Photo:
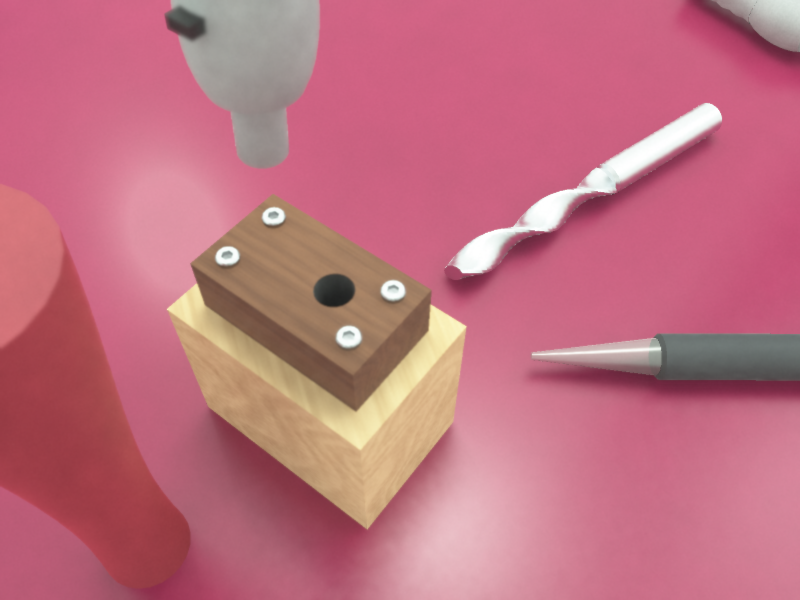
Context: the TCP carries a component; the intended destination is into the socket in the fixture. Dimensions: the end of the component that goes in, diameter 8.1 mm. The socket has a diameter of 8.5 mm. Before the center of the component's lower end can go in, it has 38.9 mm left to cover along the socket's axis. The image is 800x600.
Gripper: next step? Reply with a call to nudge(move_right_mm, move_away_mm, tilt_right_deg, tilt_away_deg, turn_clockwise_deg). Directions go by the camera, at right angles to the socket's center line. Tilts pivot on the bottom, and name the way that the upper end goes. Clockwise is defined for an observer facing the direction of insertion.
nudge(8.7, 0.2, -3, -2, 0)
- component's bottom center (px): (263, 151)
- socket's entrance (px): (334, 290)
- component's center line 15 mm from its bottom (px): (254, 70)
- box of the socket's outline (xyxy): [313, 273, 355, 307]
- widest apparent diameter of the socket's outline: 42 px
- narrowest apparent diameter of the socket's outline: 34 px
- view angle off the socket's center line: 37°
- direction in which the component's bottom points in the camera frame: [-0.05, 0.62, 0.79]
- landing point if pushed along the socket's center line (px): (290, 297)
